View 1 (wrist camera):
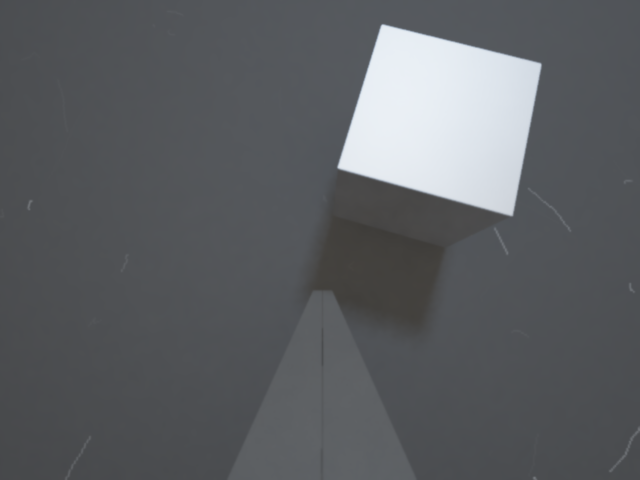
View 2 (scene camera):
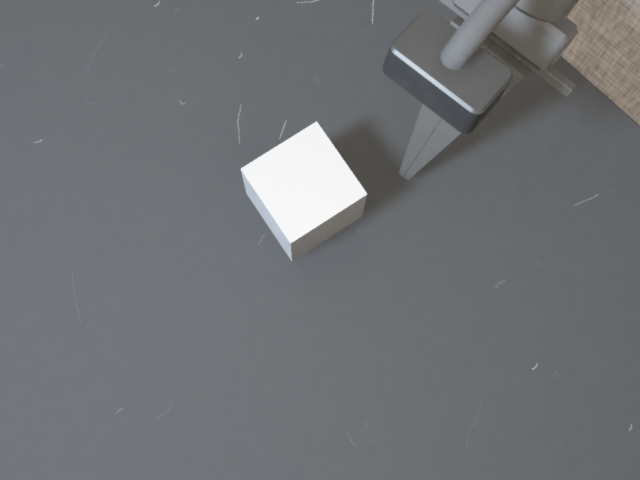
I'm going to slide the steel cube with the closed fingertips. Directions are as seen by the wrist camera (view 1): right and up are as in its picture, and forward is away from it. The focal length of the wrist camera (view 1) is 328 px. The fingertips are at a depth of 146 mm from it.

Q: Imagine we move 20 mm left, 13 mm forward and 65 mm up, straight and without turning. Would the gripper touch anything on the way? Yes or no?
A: No

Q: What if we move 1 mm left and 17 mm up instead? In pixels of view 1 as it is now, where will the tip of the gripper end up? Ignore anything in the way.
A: (320, 257)
